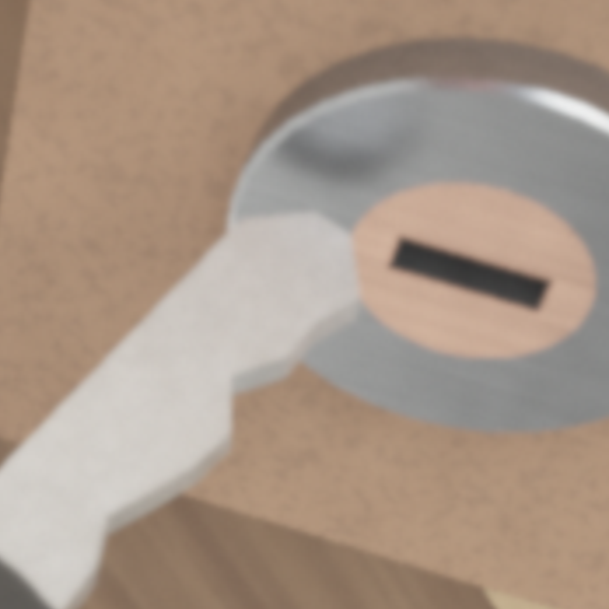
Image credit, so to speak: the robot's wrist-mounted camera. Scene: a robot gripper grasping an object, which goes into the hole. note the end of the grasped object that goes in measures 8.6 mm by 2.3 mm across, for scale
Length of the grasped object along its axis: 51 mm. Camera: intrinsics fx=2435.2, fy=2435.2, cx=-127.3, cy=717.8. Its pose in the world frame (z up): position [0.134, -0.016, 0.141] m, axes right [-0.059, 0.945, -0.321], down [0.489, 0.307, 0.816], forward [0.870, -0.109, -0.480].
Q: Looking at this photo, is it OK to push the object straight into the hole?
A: No. Tilt the object's tail end 24° to the right and 10° nearer to the camera, pivoting on its tip. Turn it 5° clockwise, as seen from its tail end. Shift the object 8.3 mm to the right and 3.3 mm further from the camera. Then guide it straight in.

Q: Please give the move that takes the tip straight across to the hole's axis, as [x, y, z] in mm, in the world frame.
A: [2.9, 8.5, 0.0]

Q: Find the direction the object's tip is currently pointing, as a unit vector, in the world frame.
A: [-0.18, 0.39, -0.90]

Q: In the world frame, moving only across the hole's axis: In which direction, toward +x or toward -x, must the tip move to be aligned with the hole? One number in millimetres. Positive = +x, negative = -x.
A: 2.9

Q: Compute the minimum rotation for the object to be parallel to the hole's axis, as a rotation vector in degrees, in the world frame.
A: [-23, -11, 0]

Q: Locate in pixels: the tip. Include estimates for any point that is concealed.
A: (331, 235)

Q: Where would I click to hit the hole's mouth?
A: (469, 273)

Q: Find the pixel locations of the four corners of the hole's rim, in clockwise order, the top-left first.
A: (399, 234), (553, 279), (538, 312), (387, 267)

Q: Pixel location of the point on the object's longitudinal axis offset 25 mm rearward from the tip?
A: (51, 529)

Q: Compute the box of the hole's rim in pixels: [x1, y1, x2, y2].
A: [387, 234, 553, 312]

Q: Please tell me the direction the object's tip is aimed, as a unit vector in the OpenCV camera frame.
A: [0.67, -0.70, 0.23]

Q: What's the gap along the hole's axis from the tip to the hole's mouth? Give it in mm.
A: 2.9 mm

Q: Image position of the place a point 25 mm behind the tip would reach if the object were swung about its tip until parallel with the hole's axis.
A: (223, 572)

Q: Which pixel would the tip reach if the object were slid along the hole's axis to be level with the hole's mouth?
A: (342, 200)
